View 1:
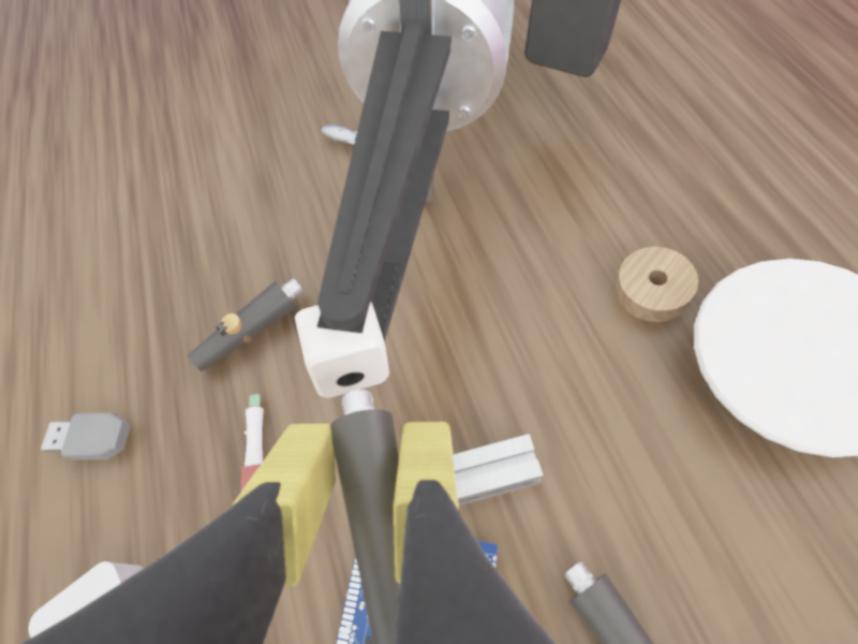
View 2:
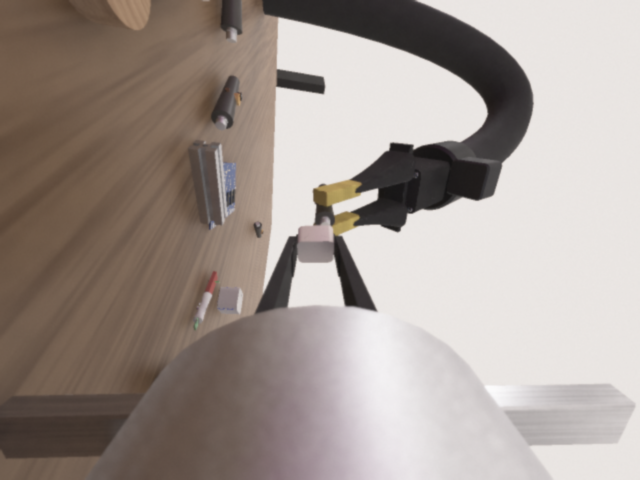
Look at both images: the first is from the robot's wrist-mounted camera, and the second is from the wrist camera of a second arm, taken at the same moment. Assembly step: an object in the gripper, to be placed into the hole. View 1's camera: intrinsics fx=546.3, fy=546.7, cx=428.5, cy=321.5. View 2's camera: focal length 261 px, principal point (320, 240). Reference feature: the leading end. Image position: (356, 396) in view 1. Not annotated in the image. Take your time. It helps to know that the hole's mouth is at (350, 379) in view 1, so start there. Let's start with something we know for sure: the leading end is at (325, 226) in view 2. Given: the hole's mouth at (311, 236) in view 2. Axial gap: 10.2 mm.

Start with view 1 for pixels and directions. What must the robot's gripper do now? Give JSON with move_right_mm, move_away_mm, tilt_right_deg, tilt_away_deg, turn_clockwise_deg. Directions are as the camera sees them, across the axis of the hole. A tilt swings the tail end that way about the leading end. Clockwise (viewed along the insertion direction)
{"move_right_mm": -0.4, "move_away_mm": 10.2, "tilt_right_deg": 5, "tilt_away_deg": 0, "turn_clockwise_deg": 0}
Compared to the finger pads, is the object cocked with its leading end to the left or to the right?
left
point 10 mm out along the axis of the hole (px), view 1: (359, 412)
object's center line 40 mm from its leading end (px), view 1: (386, 567)
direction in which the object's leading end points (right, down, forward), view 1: [-0.22, -0.83, 0.51]
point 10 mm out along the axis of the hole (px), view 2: (311, 227)
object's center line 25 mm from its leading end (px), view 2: (324, 207)
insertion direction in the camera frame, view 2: [0.02, 0.70, -0.72]
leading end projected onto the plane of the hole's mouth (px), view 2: (325, 235)
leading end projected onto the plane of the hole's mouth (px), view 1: (347, 361)
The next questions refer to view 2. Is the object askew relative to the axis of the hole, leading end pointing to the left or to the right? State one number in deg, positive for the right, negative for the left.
0
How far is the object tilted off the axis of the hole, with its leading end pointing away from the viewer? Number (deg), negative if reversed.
-5
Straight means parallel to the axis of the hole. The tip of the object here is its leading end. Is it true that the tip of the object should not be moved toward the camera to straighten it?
Yes
